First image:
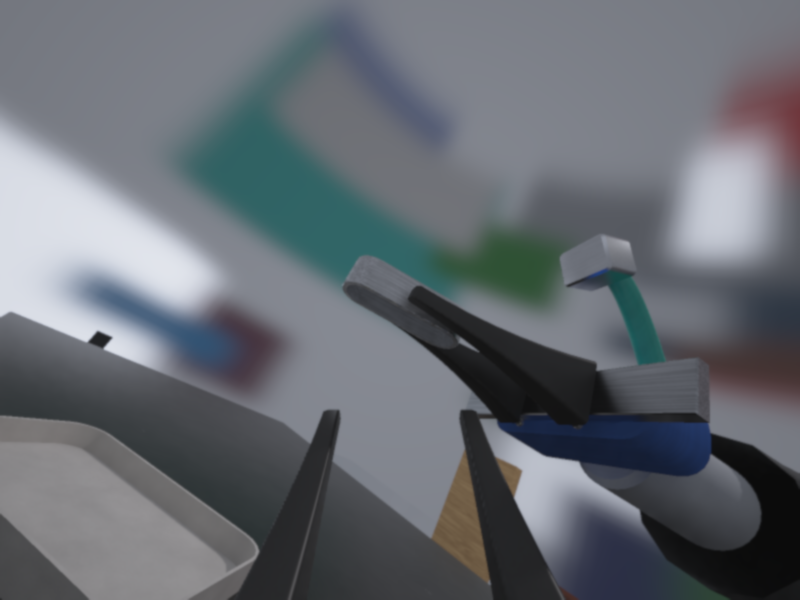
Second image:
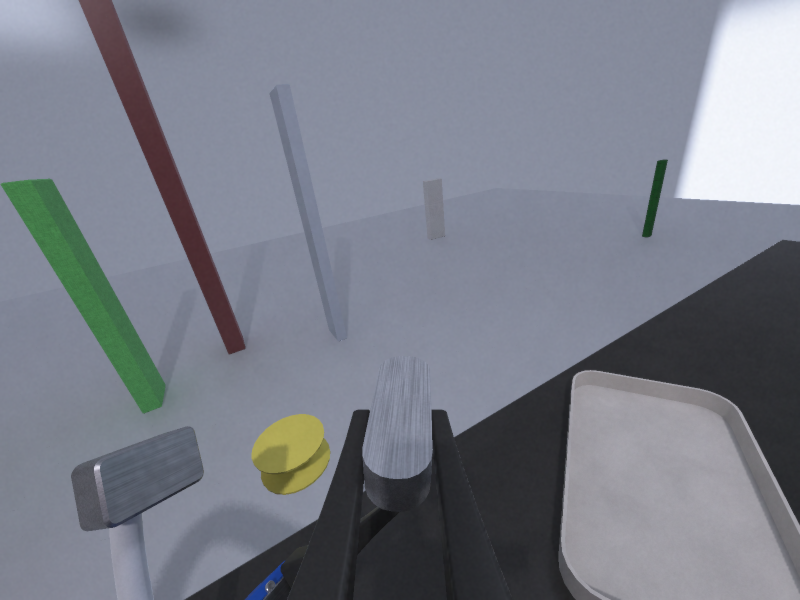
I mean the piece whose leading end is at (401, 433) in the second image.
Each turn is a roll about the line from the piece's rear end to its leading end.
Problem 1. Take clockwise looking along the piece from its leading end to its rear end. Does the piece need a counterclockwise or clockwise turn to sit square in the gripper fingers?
Clockwise
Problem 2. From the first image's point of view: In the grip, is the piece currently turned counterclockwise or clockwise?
Counterclockwise
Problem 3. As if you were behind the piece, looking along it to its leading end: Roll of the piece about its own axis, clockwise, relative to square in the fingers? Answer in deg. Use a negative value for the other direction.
4
